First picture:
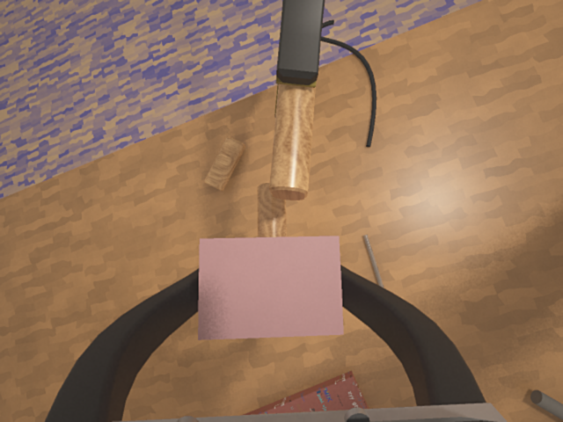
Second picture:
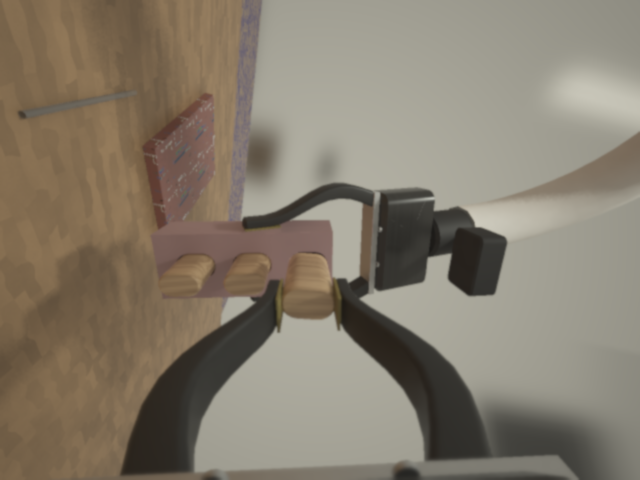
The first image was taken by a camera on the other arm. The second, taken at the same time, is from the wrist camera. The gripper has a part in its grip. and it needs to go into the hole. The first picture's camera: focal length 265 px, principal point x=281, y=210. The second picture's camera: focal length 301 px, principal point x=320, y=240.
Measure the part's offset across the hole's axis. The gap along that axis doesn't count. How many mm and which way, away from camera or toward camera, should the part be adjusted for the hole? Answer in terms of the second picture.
7.7 mm away from the camera.

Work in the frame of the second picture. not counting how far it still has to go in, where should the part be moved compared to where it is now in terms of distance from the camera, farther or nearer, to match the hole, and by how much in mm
farther, 7.7 mm

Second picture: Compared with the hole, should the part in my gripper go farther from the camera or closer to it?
It should go farther from the camera.

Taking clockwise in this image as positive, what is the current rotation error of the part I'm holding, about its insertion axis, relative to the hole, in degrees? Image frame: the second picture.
+6°

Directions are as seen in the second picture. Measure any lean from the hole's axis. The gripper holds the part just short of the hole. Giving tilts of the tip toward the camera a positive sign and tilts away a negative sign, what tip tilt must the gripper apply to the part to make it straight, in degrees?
+6°

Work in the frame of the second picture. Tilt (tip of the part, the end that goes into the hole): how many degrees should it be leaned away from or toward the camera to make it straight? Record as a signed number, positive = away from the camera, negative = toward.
-6°

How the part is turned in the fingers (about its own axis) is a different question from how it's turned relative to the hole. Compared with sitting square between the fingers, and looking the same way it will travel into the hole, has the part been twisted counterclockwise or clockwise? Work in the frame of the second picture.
clockwise

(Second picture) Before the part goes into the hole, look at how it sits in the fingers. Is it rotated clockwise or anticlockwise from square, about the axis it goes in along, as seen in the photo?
It's rotated clockwise from square.
